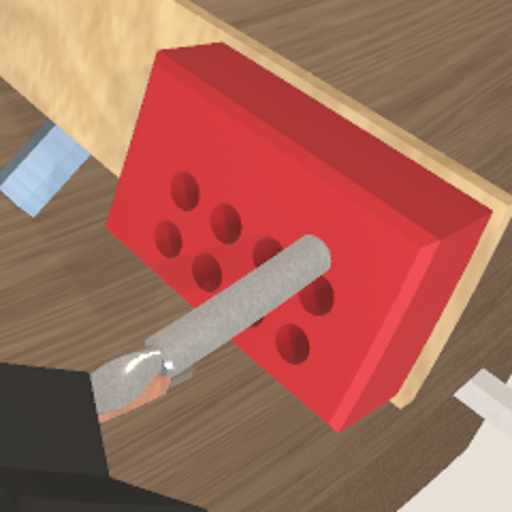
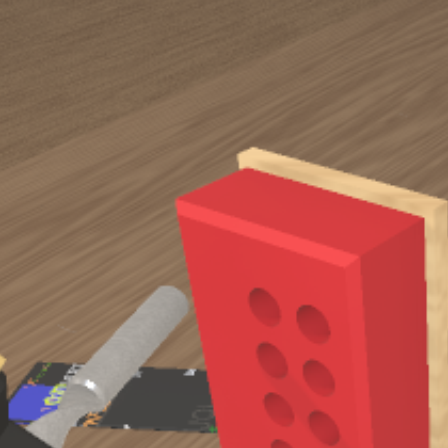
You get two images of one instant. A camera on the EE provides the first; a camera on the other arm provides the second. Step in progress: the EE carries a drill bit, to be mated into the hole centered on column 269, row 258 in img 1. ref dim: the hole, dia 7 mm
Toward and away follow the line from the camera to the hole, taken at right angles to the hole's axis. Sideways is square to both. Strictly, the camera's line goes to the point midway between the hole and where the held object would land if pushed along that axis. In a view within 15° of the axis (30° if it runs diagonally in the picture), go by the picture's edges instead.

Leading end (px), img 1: (318, 250)
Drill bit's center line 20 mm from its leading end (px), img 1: (210, 325)
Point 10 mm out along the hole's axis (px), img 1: (227, 274)
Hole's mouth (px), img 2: (272, 360)
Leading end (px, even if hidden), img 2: (173, 299)
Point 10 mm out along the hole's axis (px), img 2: (231, 387)
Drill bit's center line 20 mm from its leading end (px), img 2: (114, 364)
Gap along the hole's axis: 8.3 mm
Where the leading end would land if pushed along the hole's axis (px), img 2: (209, 280)
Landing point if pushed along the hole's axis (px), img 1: (352, 236)
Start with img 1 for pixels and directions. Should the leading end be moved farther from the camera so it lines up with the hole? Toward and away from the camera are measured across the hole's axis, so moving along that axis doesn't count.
Yes
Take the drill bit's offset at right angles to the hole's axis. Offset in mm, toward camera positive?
16.8 mm
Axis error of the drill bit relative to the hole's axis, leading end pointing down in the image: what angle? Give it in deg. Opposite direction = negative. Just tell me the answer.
-11
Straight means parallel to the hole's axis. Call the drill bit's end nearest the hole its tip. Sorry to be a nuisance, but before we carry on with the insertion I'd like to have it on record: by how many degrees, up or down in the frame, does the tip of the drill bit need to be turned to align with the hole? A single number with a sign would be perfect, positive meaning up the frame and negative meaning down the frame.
-11°
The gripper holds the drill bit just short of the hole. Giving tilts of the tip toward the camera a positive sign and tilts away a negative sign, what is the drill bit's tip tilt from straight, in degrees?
+17°
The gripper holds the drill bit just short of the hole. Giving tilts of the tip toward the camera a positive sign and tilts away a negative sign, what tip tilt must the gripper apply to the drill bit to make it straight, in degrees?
-17°
